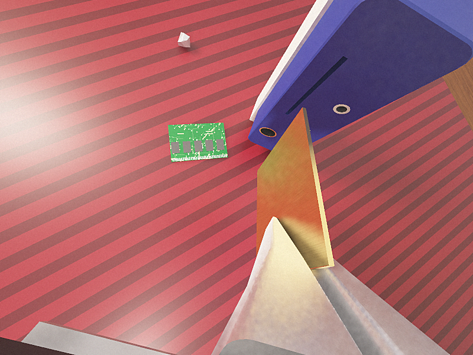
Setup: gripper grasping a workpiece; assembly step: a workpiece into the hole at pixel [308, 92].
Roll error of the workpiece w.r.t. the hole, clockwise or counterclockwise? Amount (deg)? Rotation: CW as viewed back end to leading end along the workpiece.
counterclockwise, 1°
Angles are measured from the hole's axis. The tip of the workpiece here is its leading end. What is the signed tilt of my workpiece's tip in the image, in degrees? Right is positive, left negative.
-17°
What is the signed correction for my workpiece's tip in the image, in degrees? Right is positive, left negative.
17°
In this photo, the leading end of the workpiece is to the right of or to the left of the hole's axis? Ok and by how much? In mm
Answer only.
left, 9.2 mm
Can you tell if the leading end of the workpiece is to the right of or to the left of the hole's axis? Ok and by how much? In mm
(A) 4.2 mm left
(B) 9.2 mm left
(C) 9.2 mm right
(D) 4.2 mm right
B
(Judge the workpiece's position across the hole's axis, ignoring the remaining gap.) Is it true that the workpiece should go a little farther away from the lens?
No
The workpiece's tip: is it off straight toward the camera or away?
Away, by 19°.
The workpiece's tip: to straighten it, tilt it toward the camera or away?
Toward, by 19°.
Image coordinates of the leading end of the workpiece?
(276, 145)
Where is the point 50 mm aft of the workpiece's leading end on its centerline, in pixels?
(280, 216)
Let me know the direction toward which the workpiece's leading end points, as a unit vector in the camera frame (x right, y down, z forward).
[0.07, -0.85, 0.53]
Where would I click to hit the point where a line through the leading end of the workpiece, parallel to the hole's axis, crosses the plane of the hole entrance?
(293, 95)
